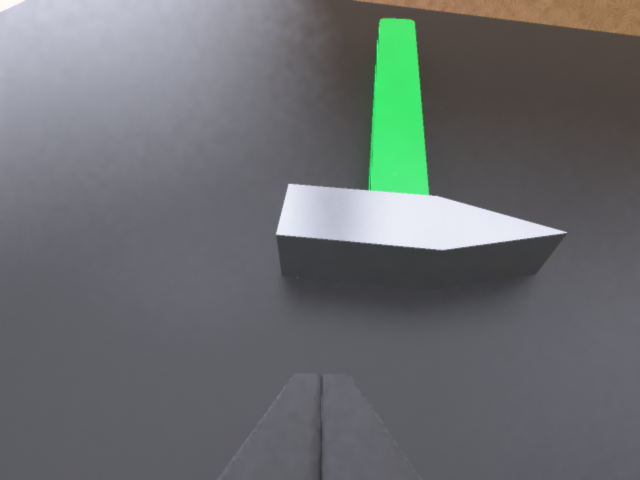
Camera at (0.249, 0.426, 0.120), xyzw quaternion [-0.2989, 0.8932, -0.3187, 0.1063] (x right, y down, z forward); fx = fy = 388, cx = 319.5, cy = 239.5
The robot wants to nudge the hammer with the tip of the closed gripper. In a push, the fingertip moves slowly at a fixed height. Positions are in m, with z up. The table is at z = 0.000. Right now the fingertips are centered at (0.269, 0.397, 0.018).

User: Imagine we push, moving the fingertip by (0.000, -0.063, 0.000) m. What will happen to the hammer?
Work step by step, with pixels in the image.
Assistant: The push goes from (321, 383) to (433, 236).
In the image, it goes mostly up.
The center of mass is at (389, 220). Projected to the push's height, it's at (392, 208).
The push's line passes right of the center of mass.
Pushing up, right of the center of mass, turns it counterclockwise.
Answer: It slides, and turns counterclockwise by about 15° (seen from above).
